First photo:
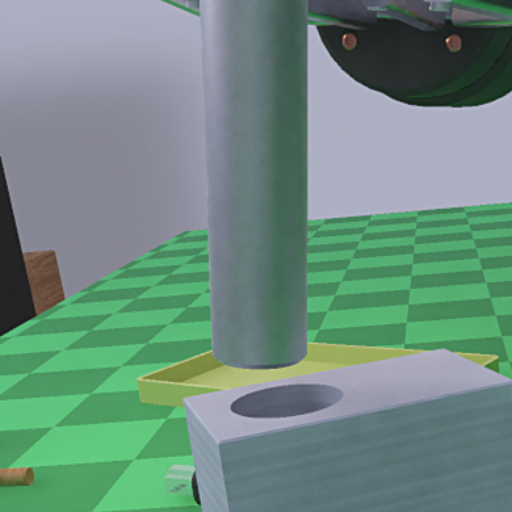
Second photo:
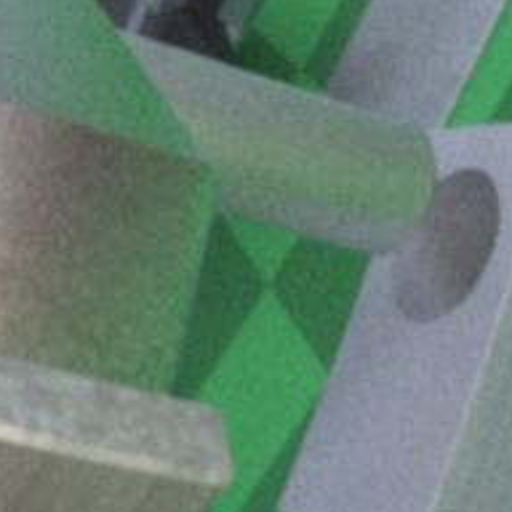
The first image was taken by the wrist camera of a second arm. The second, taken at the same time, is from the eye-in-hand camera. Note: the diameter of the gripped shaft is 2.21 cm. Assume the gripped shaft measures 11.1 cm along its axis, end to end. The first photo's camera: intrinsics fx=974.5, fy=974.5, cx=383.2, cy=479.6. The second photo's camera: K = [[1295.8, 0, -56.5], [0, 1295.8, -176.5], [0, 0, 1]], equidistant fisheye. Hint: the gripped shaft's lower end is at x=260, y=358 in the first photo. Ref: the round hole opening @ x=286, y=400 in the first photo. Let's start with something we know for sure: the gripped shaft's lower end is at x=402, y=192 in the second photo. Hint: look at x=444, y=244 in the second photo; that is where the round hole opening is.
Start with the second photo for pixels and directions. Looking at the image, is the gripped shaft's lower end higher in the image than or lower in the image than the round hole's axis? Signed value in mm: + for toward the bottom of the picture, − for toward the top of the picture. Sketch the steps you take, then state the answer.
Tip at x=402, y=192, round hole at x=444, y=244
Gap along the axis ≈ 11.2 mm
Pushed straight in, it lands at x=452, y=215
Its miss has a component of 30.1 px toward the top of the picture
Scale that way ≈ 6.07 px/mm
Offset = 30.1 / 6.07 = 5.0 mm
=> -5.0

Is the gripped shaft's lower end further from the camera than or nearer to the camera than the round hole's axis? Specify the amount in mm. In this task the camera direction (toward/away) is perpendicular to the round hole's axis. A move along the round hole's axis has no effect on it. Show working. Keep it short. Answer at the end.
The second photo: tip at x=402, y=192, round hole at x=444, y=244
The first photo: tip at x=260, y=358, round hole at x=286, y=400
Let g be the gap along the axis, d the offset away from the second photo's camera, and s the offset downward in the second photo
s ≈ -5.0 mm
In the second photo it looks 9.9 mm out along the axis: 0.82 g + 0.57 d + 0.01 s = 9.9
In the first photo it looks 10.3 mm out along the axis: 0.96 g - 0.28 d + 0.01 s = 10.3
Solving: g = 11.2 mm, d = 1.4 mm
=> further, 1.4 mm

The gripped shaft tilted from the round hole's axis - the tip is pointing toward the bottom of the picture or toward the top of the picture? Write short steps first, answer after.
Tip at x=402, y=192
30 mm back along its center line: x=244, y=146
If it were straight, that would be at x=254, y=125
The difference has a component of 23.3 px toward the bottom of the picture
At about 6.51 px/mm, that's 23.3 / 6.51 = 3.6 mm
Its back end leans asin(3.6 / 30) = 7° that way, so its tip points toward the top of the picture
=> up
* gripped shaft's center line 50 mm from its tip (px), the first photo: x=256, y=131
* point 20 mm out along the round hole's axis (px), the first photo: x=275, y=317
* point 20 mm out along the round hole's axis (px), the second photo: x=351, y=204
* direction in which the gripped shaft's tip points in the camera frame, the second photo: [0.93, 0.34, 0.12]
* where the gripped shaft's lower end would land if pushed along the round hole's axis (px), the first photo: x=266, y=404
